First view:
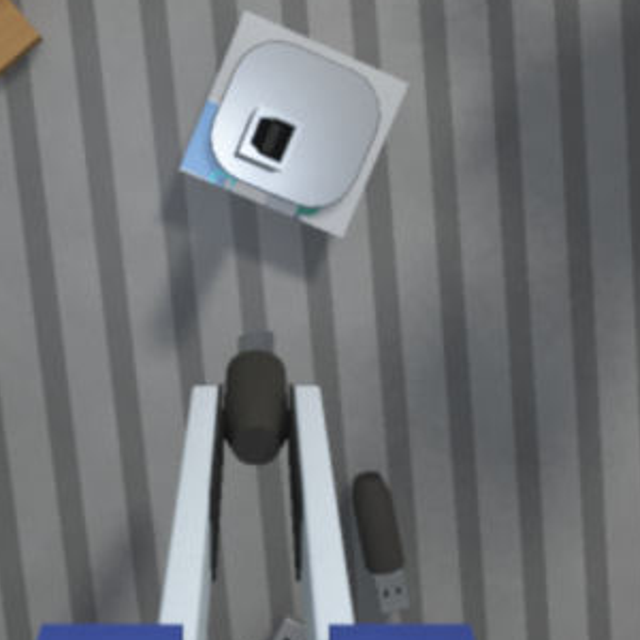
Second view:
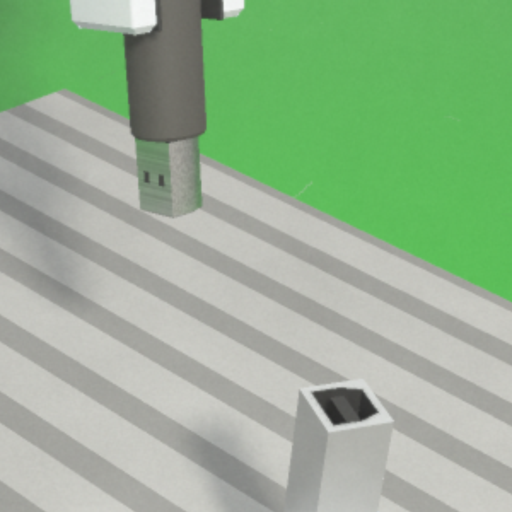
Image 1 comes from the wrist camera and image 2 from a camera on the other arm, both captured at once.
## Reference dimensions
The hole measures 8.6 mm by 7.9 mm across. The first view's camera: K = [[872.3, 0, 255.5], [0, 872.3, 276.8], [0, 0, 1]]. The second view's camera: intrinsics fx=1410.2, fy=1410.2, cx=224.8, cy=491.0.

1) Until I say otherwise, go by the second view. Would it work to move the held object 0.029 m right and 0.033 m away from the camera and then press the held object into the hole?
No. That move goes the wrong way. Swing the held object's tail end 7.4° right and 12.8° towards the camera, pivoting on its leading end. Roll it 23.4° clockwise, as seen from its tail end. Move the held object 0.029 m right and 0.033 m towards the camera. Then push it straight in.
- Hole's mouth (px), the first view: (271, 137)
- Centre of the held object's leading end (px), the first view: (256, 348)
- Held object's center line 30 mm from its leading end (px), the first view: (256, 420)
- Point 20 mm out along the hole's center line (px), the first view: (280, 132)
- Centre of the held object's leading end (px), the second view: (173, 209)
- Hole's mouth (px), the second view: (346, 404)
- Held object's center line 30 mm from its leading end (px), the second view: (161, 13)
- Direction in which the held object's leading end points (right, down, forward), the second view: [0.05, 0.89, 0.45]
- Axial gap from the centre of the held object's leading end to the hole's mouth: 0.011 m
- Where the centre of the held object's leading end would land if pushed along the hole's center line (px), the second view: (170, 269)
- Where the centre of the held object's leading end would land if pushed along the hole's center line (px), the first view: (252, 338)
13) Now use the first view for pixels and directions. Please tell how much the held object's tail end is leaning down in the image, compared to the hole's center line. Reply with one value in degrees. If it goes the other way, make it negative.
14.2
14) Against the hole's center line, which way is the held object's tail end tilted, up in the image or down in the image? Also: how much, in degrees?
Down, 14.2°
